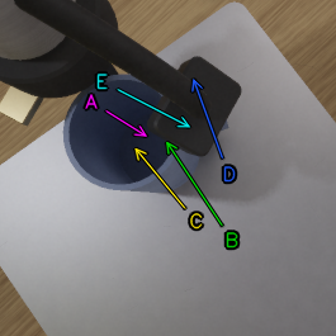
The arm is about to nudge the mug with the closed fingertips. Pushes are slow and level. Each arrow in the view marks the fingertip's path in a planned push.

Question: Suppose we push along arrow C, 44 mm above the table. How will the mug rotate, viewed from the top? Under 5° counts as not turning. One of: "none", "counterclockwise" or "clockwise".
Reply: clockwise
